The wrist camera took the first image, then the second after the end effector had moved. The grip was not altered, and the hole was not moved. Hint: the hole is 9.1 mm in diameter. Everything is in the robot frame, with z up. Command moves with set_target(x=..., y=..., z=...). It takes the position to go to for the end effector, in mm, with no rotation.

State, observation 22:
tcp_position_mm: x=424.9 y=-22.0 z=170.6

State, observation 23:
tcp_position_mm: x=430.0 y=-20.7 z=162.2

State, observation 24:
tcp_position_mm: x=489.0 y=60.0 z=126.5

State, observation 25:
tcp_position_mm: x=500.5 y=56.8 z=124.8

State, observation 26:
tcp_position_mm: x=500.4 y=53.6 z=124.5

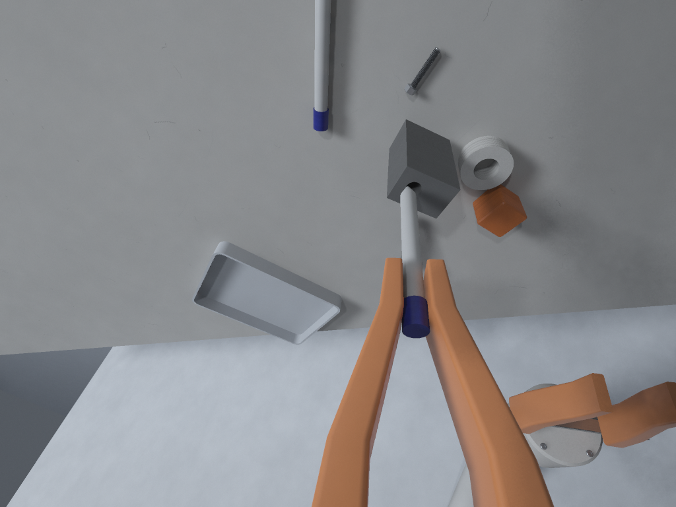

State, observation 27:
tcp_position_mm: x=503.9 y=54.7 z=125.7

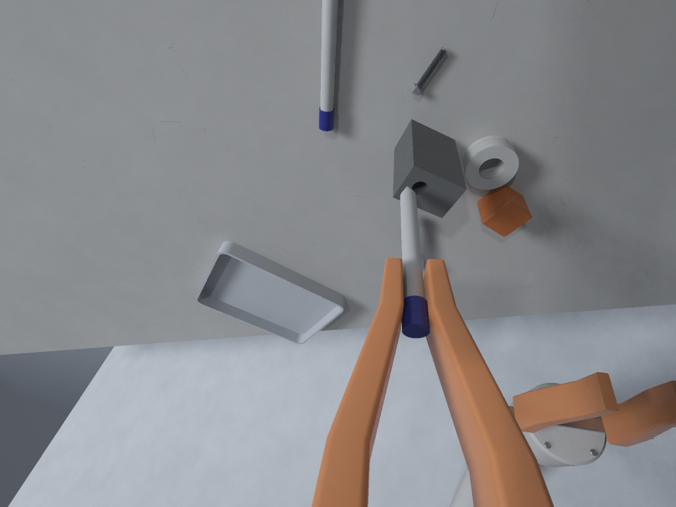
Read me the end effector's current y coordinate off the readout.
54.7

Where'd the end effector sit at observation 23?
x=430.0 y=-20.7 z=162.2

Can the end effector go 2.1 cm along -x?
set_target(x=482.9, y=54.7, z=125.7)
